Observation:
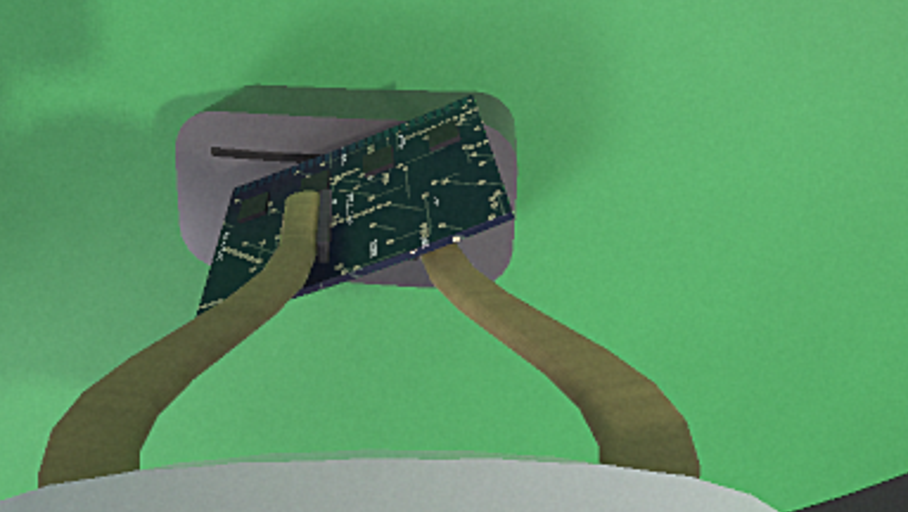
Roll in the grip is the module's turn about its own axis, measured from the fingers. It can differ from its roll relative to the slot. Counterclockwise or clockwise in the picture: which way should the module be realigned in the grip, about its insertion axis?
clockwise
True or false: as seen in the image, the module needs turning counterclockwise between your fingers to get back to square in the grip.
False
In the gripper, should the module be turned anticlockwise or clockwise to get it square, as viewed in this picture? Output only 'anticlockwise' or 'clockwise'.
clockwise
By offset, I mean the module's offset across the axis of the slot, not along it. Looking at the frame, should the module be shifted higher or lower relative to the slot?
Lower
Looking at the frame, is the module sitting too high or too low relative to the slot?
Too high
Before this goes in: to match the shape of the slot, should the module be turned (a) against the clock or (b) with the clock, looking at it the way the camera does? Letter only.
b
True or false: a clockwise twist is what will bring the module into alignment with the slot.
True
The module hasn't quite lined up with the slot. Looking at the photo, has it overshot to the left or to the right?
It has overshot to the right.
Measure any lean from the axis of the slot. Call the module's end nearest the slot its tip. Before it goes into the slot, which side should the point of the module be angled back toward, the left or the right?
It should be angled back toward the right.
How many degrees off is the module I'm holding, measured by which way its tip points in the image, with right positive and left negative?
-11°
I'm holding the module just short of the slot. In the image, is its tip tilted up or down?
Up
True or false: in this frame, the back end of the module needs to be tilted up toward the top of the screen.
True
